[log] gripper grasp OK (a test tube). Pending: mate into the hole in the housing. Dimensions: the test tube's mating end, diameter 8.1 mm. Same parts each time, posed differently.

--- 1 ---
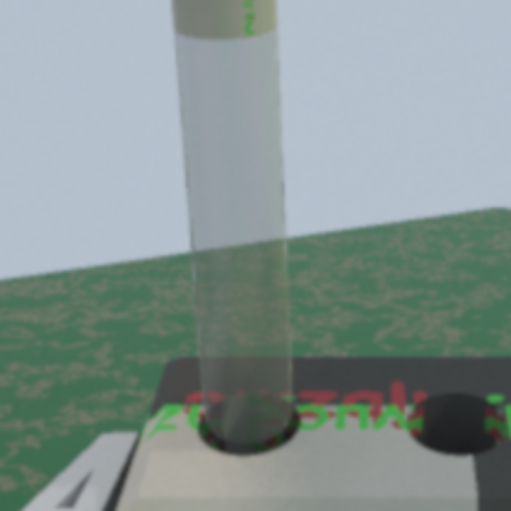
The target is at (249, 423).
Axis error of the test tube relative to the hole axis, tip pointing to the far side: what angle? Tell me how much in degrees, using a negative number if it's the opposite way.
0

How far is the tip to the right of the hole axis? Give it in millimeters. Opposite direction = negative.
0
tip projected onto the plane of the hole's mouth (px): (249, 423)

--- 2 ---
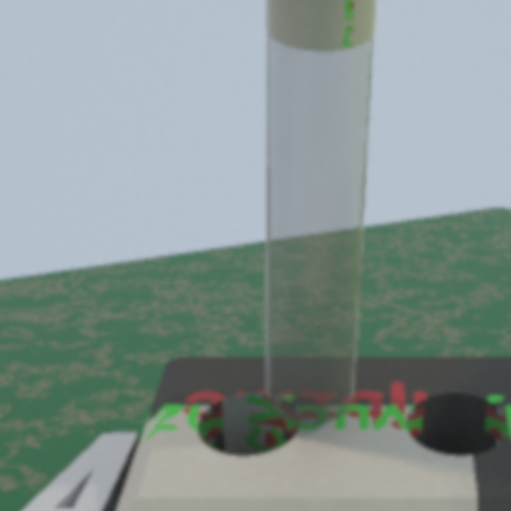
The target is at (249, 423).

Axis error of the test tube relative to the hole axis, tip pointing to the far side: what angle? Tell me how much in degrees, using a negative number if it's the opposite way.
8

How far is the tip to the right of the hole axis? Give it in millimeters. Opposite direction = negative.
6
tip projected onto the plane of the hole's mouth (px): (311, 413)

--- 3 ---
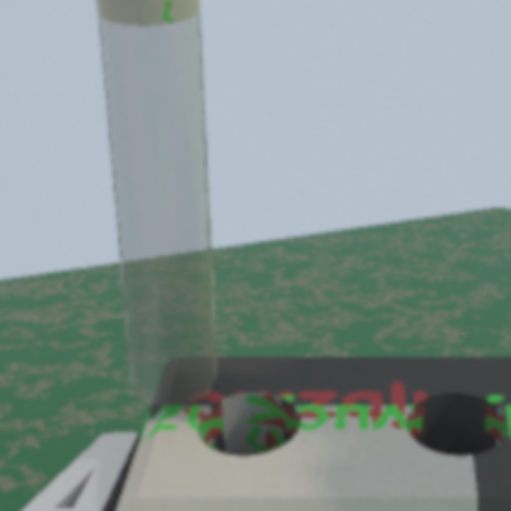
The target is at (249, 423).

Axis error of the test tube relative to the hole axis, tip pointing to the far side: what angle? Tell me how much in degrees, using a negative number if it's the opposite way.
4

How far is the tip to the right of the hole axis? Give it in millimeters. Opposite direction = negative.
-7
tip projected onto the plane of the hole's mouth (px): (176, 394)

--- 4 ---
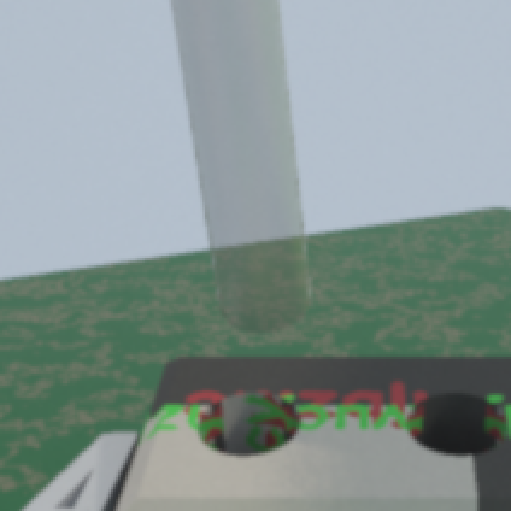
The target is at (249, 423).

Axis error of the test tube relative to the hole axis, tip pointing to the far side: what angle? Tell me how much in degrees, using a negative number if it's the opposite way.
5

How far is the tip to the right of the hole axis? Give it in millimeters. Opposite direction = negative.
2
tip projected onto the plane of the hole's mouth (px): (271, 417)

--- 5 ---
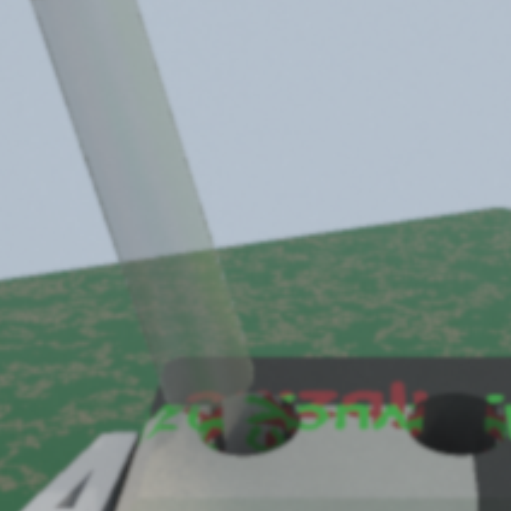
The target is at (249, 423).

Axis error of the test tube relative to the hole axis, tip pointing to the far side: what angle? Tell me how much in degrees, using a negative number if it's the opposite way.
-12

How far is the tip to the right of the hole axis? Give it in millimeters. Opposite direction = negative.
-3
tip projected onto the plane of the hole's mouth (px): (215, 431)

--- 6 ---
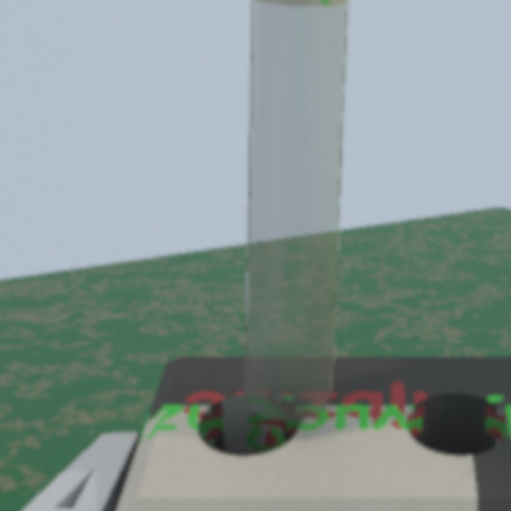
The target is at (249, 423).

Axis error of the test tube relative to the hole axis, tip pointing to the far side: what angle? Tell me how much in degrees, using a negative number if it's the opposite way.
-6

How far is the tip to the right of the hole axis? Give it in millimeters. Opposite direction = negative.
4
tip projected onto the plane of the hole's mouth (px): (288, 414)

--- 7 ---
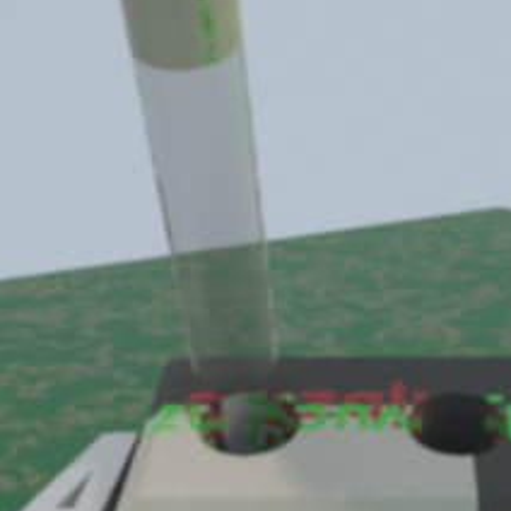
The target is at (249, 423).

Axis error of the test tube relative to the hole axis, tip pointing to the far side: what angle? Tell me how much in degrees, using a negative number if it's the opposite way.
19

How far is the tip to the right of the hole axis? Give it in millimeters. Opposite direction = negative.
-1
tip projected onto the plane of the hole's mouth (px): (237, 393)
